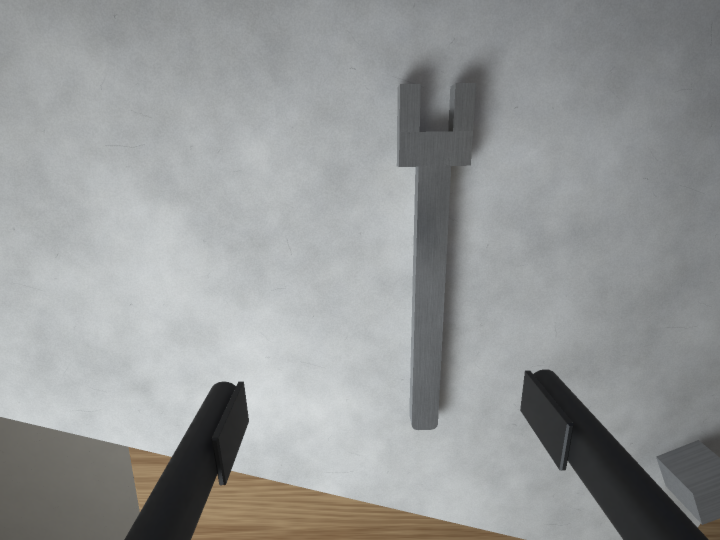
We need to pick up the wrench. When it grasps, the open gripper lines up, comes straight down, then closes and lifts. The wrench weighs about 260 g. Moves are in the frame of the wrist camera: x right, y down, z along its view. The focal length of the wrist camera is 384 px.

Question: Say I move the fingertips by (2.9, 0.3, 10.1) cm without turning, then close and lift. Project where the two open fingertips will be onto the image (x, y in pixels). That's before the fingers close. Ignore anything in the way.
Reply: (352, 344) and (497, 339)

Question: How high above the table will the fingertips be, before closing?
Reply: 1.2 cm

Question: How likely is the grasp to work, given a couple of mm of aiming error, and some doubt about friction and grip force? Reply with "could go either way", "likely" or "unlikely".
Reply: unlikely
